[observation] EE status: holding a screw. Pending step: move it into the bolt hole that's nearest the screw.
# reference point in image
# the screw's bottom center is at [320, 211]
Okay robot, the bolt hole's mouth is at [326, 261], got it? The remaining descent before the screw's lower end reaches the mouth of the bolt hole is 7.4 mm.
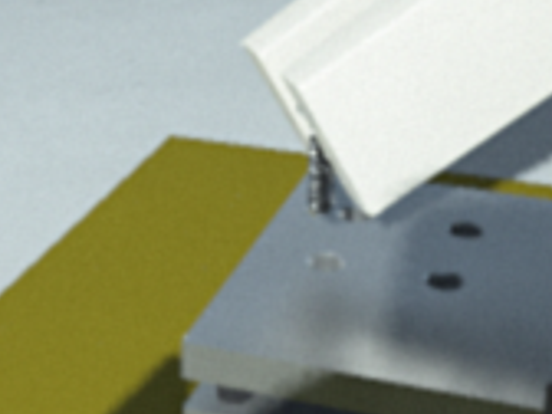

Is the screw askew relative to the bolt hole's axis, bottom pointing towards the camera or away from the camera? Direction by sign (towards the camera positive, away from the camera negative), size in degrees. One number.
2
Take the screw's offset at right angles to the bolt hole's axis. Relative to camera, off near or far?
Far
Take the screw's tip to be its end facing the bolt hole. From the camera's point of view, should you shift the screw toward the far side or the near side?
The near side
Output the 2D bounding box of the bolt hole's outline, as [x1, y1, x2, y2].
[308, 253, 344, 270]
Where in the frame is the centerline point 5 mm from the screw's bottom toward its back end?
[321, 179]
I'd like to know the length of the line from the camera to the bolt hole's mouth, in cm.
17.2 cm
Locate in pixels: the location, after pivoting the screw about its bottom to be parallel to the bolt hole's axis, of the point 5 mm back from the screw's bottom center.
[322, 179]
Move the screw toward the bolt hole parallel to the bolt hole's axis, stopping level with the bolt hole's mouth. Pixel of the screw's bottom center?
[318, 256]
